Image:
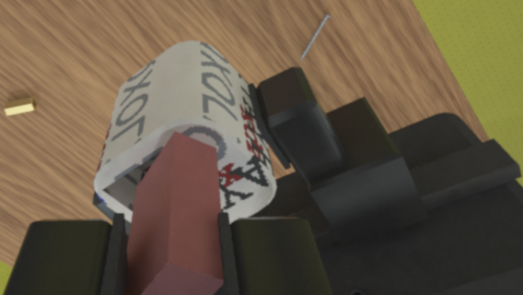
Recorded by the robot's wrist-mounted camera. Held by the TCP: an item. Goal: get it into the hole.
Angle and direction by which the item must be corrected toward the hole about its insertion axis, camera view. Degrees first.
21.3° clockwise

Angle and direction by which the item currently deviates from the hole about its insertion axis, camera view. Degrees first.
21.3° counterclockwise

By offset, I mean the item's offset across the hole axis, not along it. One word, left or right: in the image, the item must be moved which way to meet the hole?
left

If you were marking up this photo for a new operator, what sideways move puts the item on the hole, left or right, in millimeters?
Left, 4.5 mm

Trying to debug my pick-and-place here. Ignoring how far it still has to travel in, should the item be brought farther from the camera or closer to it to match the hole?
Farther

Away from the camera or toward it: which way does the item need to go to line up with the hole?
away
